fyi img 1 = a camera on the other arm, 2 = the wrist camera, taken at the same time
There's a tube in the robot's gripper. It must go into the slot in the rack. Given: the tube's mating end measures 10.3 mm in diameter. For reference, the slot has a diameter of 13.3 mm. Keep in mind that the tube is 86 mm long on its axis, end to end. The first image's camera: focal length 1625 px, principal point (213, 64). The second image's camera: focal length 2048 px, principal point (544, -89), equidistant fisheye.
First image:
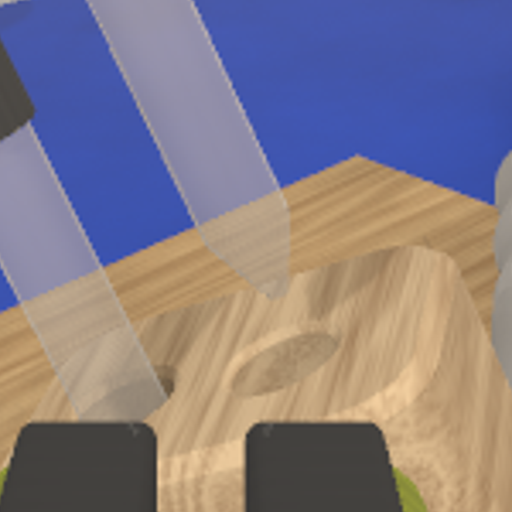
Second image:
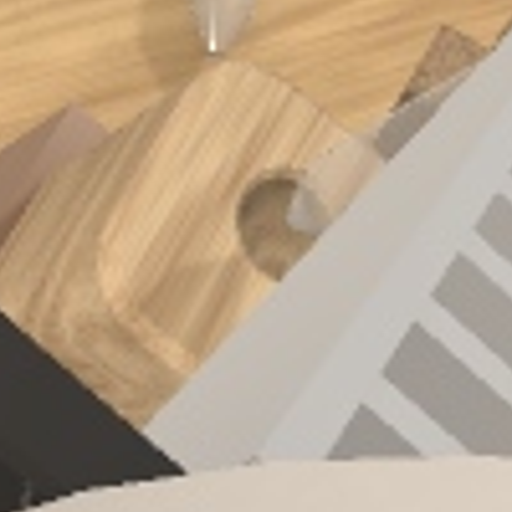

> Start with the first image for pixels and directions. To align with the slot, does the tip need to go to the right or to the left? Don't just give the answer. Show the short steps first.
Tip at (278, 293), slot at (280, 357)
Gap along the axis ≈ 6.6 mm
Pushed straight in, it lands at (301, 341)
Its miss has a component of 25.6 px to the right
Scale that way ≈ 8.68 px/mm
Offset = 25.6 / 8.68 = 2.9 mm
=> Left
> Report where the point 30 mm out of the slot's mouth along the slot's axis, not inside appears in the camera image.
(172, 130)
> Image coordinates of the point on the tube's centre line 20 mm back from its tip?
(207, 143)
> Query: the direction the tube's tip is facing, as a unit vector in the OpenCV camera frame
[0.41, 0.87, 0.27]
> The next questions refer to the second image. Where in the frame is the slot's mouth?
(291, 228)
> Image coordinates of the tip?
(297, 219)
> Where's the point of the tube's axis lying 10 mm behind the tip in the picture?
(342, 194)
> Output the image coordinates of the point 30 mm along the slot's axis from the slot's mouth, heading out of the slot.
(430, 157)
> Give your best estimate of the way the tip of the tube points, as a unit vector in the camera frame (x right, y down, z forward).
[-0.60, 0.39, 0.69]
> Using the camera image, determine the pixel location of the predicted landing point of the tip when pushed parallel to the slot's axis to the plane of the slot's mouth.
(268, 233)
